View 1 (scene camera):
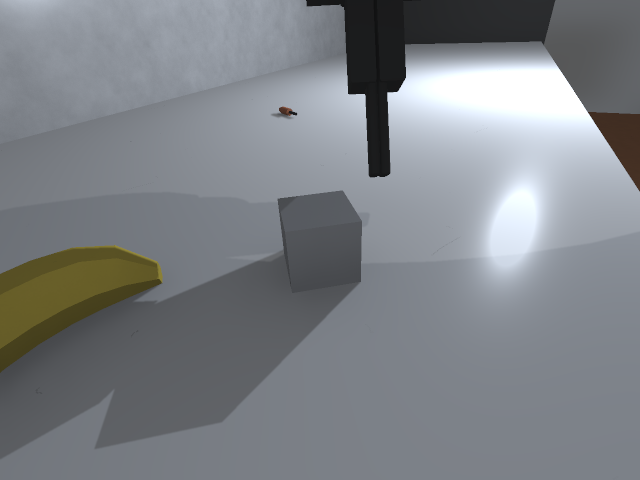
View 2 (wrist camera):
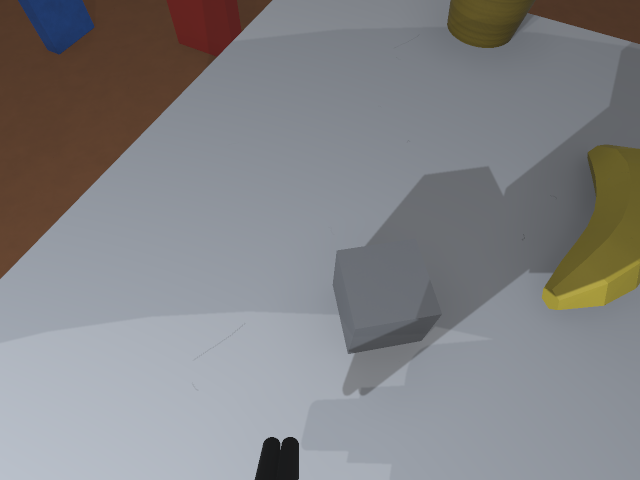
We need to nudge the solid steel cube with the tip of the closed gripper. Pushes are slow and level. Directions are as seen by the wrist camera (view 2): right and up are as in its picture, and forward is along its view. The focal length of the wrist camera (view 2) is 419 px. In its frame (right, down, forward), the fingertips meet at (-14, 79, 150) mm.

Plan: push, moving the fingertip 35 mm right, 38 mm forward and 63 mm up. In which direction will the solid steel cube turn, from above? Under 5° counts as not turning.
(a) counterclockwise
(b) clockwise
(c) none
b

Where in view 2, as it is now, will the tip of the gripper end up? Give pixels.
(367, 274)

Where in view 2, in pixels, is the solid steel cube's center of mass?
(381, 297)
